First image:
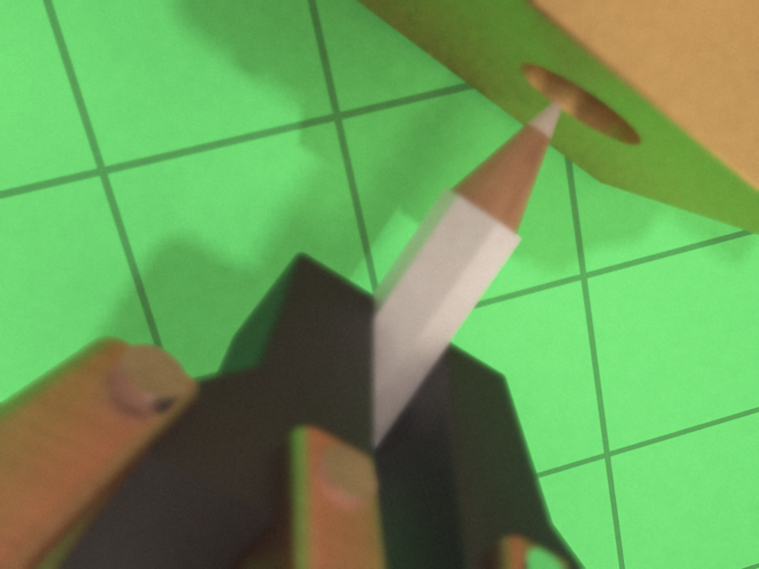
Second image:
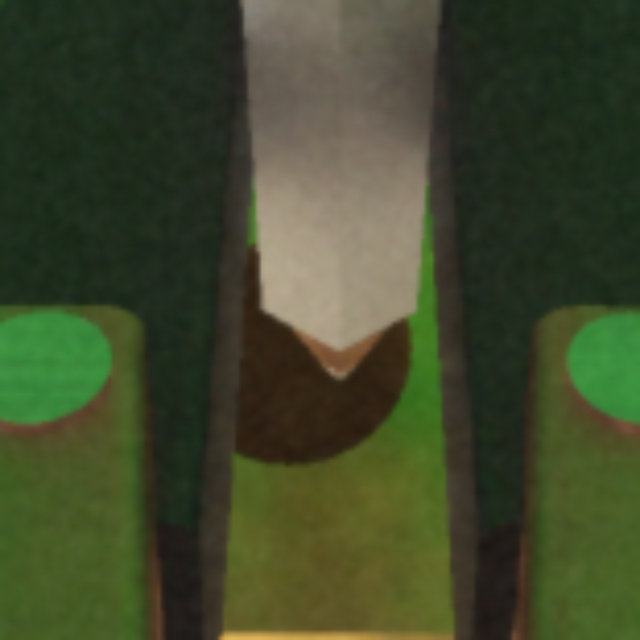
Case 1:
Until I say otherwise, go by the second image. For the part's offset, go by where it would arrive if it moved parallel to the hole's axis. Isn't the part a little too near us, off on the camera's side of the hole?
Yes
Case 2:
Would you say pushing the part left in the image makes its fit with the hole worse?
No
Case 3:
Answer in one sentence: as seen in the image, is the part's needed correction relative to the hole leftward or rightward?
Its needed correction is leftward.
